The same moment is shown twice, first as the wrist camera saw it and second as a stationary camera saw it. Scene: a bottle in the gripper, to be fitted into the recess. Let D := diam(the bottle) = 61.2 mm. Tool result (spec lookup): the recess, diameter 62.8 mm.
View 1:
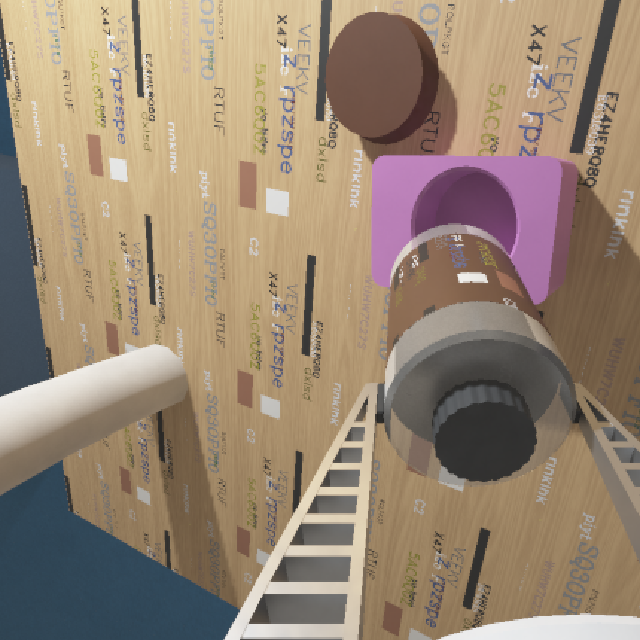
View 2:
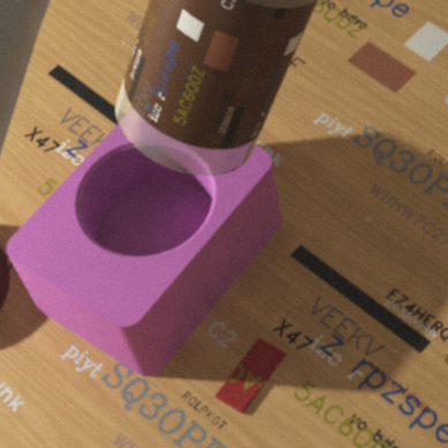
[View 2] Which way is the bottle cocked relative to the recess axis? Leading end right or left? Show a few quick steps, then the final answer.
Leading end at (184, 128)
50 mm back along its center line: (218, 37)
If it were straight, that would be at (163, 52)
The difference has a component of 58.6 px right
At about 2.49 px/mm, that's 58.6 / 2.49 = 23.5 mm
Its back end leans asin(23.5 / 50) = 28° that way, so its leading end points left
So: left

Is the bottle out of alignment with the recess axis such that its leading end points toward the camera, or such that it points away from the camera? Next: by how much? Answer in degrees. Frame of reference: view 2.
7° toward

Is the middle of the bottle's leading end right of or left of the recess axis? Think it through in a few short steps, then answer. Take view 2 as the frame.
Leading end at (184, 128), recess at (145, 197)
Gap along the axis ≈ 52.4 mm
Pushed straight in, it lands at (203, 196)
Its miss has a component of 54.9 px right
Scale that way ≈ 2.14 px/mm
Offset = 54.9 / 2.14 = 25.7 mm
So: right

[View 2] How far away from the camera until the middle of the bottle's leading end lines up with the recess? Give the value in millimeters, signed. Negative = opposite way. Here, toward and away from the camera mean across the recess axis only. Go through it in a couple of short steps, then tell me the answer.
View 2: leading end at (184, 128), recess at (145, 197)
View 1: leading end at (451, 284), recess at (462, 228)
Let g be the gap along the axis, d the offset away from view 2's camera, and s the offset to the right in view 2
s ≈ 25.6 mm
In view 2 it looks 22.6 mm out along the axis: 0.58 g + 0.81 d - 0.03 s = 22.6
In view 1 it looks 9.6 mm out along the axis: 0.35 g - 0.72 d - 0.59 s = 9.6
Solving: g = 52.5 mm, d = -8.8 mm
So: +8.8

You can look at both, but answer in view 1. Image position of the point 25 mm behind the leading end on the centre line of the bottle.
(456, 305)

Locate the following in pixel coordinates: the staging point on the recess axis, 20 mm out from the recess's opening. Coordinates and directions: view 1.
(449, 230)

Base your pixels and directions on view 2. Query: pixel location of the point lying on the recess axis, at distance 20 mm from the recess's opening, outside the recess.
(137, 172)

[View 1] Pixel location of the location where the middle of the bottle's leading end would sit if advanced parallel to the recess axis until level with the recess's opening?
(484, 270)
